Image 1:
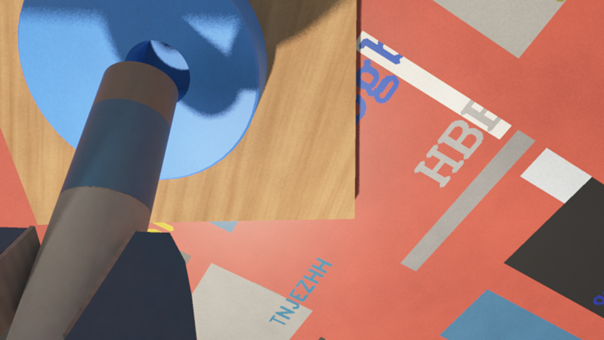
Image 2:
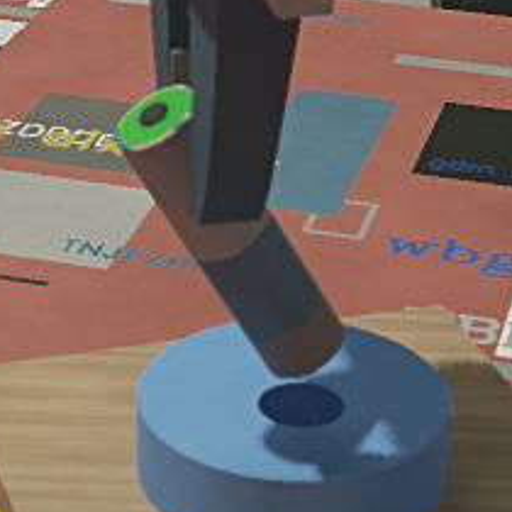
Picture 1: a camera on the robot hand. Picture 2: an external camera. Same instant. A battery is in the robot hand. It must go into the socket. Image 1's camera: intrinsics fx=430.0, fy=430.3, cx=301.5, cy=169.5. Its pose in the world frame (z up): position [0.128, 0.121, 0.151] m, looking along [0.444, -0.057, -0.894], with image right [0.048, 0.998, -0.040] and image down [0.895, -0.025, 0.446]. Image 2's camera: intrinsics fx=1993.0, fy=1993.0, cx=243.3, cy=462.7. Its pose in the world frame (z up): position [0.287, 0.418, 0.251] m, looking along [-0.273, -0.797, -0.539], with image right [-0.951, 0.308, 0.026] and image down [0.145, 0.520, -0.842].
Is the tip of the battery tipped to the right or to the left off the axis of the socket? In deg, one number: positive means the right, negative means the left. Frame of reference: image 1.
-1
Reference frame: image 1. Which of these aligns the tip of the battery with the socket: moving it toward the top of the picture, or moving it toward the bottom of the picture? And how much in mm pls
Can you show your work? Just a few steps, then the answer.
Tip at x=141, y=87, socket at x=157, y=74
Gap along the axis ≈ 14.2 mm
Pushed straight in, it lands at x=160, y=73
Its miss has a component of 1.2 px toward the top of the picture
Scale that way ≈ 3.55 px/mm
Offset = 1.2 / 3.55 = 0.3 mm
Answer: down, 0.3 mm
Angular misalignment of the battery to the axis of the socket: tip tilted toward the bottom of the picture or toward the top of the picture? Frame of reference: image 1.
up
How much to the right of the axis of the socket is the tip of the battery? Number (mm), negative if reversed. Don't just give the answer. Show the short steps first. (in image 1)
Tip at x=141, y=87, socket at x=157, y=74
Gap along the axis ≈ 14.2 mm
Pushed straight in, it lands at x=160, y=73
Its miss has a component of 3.4 px to the right
Scale that way ≈ 3.48 px/mm
Offset = 3.4 / 3.48 = 1.0 mm
Answer: 1.0
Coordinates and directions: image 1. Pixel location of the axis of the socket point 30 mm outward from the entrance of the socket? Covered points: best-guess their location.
x=110, y=108
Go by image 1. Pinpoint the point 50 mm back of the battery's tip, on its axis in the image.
x=84, y=280
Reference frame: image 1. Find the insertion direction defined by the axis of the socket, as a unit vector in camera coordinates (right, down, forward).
[0.04, -0.45, 0.89]
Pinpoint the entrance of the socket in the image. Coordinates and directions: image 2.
x=301, y=404
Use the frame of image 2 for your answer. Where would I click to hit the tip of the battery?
x=306, y=349
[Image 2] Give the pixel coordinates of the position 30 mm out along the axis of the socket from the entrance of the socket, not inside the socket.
x=307, y=280
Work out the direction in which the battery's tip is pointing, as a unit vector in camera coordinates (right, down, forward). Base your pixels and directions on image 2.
[0.47, 0.65, 0.60]
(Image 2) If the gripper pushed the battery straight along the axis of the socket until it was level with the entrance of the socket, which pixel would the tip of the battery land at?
x=303, y=406
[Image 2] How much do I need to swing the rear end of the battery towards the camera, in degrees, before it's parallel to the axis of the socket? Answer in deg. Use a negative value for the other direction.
-12
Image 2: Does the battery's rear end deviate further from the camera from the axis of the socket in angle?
no
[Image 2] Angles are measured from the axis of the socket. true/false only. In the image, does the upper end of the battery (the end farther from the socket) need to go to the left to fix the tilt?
false
